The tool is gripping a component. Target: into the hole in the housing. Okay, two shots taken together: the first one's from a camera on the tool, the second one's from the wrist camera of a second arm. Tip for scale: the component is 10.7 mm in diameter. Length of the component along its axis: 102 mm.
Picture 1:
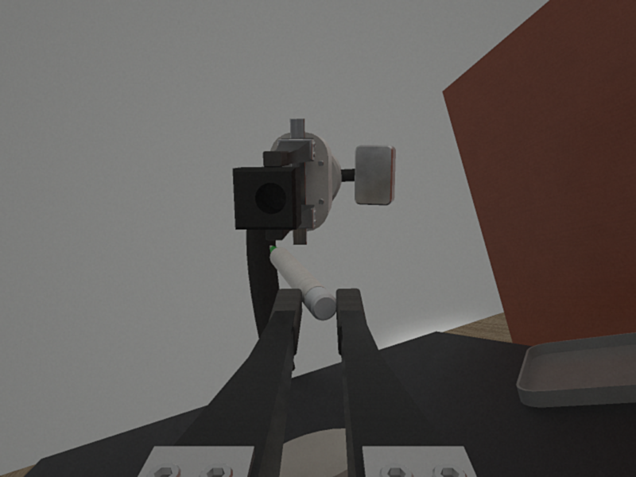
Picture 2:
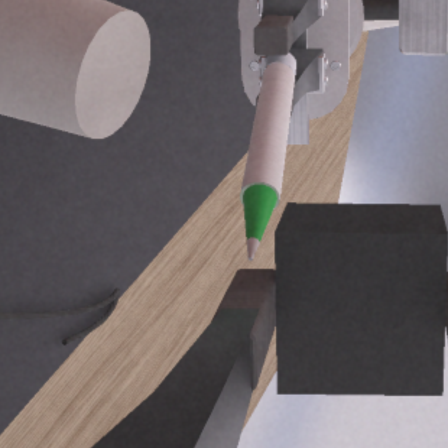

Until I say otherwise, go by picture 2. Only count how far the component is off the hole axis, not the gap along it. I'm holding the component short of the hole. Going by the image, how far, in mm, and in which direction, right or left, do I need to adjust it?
27 mm, right
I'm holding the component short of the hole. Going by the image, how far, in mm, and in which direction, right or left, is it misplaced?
27 mm, left
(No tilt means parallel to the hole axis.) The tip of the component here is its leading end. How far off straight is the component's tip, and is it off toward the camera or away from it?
21.2°, away from the camera
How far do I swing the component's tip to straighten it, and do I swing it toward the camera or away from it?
21.2°, toward the camera
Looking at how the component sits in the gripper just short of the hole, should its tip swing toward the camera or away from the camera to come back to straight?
Its tip should swing 21.2° toward the camera.
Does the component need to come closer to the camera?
Yes.
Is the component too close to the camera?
No.
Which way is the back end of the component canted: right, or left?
It's canted left.
